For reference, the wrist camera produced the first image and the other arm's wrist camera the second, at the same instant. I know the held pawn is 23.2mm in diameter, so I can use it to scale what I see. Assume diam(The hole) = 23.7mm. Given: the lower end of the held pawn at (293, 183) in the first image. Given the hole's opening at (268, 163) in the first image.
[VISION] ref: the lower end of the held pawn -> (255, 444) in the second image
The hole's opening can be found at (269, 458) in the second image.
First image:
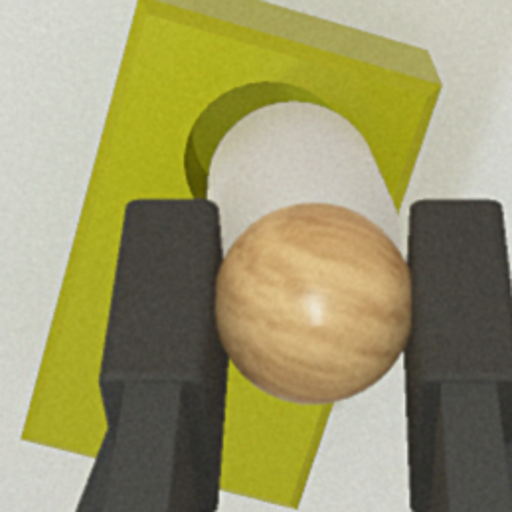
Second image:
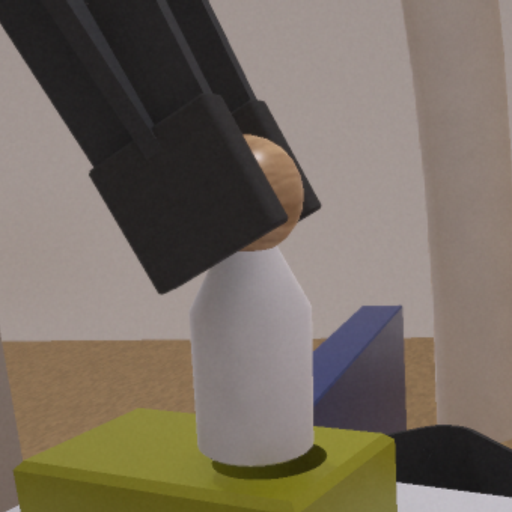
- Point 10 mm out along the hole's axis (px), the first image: (267, 185)
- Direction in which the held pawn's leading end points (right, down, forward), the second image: [0.03, 0.92, 0.39]
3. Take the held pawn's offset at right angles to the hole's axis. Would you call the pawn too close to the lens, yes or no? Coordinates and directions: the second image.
Yes
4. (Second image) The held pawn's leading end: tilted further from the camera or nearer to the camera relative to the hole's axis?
Further
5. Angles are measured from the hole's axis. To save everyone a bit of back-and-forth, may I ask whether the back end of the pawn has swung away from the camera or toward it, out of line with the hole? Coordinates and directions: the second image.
Toward
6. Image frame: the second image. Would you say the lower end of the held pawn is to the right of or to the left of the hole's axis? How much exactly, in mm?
2.5 mm left
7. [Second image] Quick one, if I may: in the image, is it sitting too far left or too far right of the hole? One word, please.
left
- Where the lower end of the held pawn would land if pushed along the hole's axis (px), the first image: (293, 174)
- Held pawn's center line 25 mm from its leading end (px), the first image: (302, 236)
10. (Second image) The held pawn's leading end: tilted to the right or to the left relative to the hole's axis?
Left
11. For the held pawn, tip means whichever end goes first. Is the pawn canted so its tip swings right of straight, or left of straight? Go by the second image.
Left
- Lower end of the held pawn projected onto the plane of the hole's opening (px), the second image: (257, 464)
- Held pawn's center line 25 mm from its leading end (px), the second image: (250, 322)
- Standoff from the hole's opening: 4.4 mm
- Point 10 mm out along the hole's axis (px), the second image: (265, 412)
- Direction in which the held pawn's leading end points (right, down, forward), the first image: [-0.08, -0.25, 0.97]
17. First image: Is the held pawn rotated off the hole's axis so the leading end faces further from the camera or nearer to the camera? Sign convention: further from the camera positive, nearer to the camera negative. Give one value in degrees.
3.7
